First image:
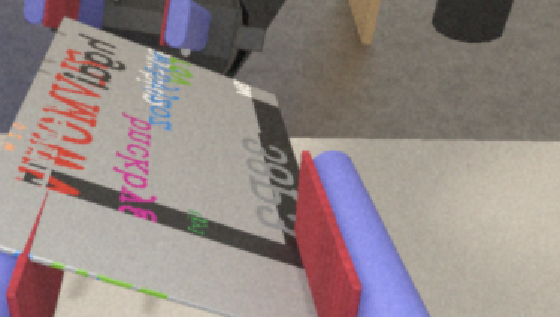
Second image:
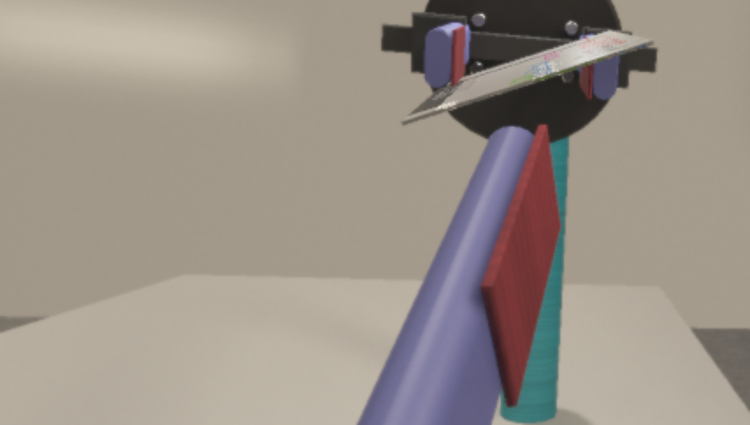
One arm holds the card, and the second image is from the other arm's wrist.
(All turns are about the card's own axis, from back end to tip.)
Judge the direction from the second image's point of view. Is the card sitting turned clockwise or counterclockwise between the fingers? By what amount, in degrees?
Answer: Counterclockwise, 22°
